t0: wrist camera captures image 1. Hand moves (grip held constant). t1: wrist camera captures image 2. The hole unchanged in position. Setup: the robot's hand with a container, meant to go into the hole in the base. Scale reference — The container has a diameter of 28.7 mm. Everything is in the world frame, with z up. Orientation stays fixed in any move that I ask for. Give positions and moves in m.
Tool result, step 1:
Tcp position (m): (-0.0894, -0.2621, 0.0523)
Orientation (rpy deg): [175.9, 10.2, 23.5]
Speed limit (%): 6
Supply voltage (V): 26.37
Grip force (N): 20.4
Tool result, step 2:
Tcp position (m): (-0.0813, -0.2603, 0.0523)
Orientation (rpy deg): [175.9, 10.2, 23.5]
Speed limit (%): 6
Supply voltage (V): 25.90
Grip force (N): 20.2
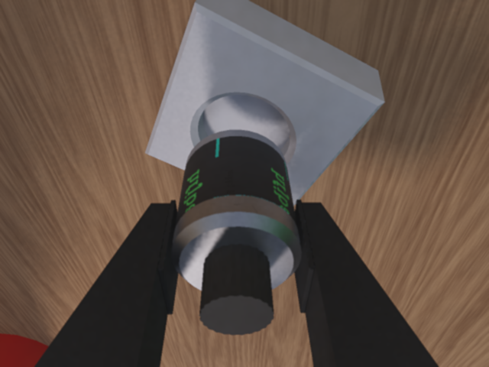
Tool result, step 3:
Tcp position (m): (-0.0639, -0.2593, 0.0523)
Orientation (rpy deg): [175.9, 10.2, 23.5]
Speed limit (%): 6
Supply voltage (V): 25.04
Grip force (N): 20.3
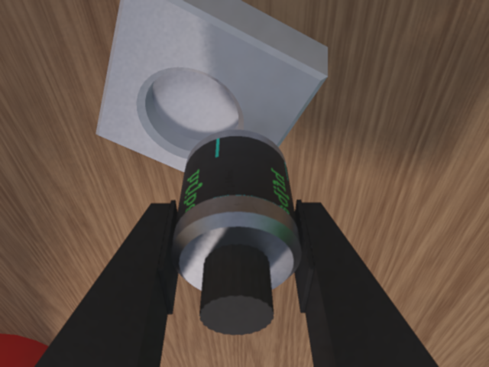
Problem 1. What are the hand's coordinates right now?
(-0.0639, -0.2593, 0.0523)
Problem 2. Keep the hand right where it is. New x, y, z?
(-0.0639, -0.2593, 0.0523)
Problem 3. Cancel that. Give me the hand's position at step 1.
(-0.0894, -0.2621, 0.0523)
